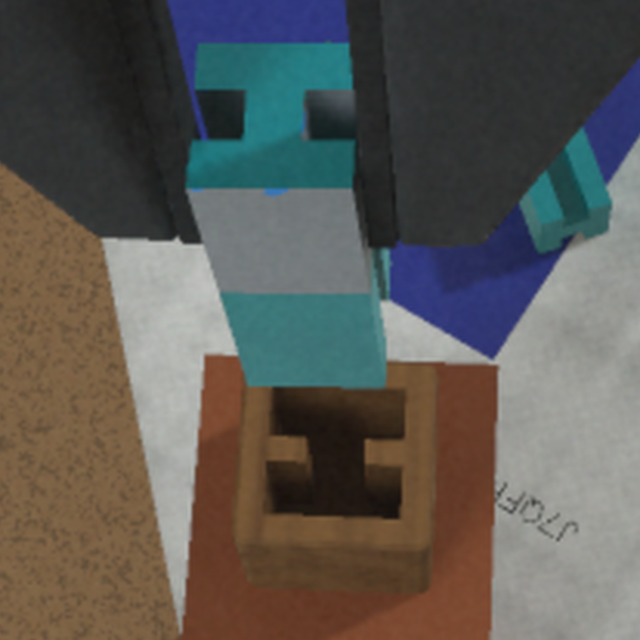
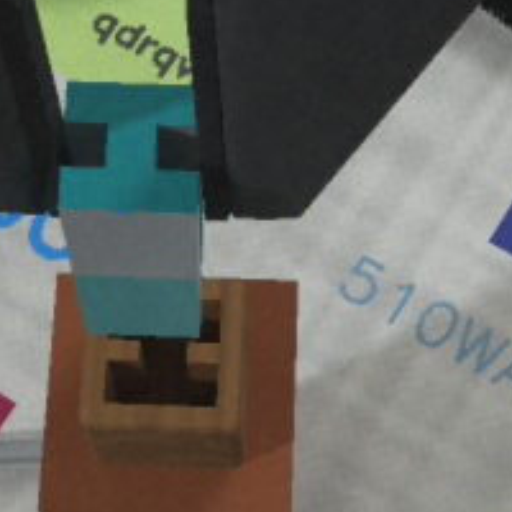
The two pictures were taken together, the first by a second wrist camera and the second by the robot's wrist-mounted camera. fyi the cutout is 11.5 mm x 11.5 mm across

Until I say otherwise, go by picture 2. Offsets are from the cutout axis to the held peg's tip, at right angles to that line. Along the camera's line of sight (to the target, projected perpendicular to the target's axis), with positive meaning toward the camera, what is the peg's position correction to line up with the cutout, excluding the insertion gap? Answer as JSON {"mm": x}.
{"mm": -1.6}
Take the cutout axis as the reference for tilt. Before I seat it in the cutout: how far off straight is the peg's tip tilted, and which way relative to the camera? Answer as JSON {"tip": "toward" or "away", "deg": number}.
{"tip": "away", "deg": 2.5}
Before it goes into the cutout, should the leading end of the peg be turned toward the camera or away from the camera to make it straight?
toward
